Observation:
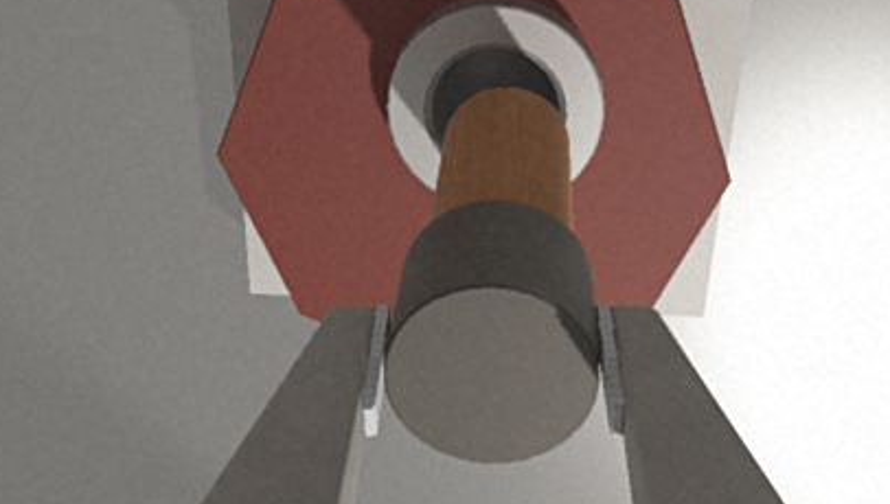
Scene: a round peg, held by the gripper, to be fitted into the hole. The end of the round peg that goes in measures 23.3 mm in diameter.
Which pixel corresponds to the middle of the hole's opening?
(495, 113)
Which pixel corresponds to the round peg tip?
(506, 147)
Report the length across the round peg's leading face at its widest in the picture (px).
126
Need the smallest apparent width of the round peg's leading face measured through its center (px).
117
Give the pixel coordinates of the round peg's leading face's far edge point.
(501, 204)
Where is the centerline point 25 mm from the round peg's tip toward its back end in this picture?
(502, 207)
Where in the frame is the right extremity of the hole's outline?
(559, 119)
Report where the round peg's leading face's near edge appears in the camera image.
(512, 87)
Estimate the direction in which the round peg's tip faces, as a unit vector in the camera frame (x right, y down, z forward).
[0.04, -0.54, 0.84]
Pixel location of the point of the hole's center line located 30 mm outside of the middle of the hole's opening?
(487, 181)
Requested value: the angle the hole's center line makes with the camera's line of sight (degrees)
22
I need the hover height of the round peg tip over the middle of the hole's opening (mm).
4
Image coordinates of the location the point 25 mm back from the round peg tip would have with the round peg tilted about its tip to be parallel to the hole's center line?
(501, 207)
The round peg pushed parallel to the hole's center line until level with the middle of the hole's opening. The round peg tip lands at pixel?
(507, 139)
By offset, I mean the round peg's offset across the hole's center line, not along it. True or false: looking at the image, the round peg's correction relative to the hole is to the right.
False
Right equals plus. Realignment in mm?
-3 mm
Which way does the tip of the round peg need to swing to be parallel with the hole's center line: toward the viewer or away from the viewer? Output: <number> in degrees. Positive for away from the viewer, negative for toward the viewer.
0
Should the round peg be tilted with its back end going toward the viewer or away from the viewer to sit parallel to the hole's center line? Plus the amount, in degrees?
0°
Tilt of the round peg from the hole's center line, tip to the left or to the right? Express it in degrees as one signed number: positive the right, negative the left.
0
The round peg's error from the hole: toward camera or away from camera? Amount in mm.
Away from camera, 5 mm.
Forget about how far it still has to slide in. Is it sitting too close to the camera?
No
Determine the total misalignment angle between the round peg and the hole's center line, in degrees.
0
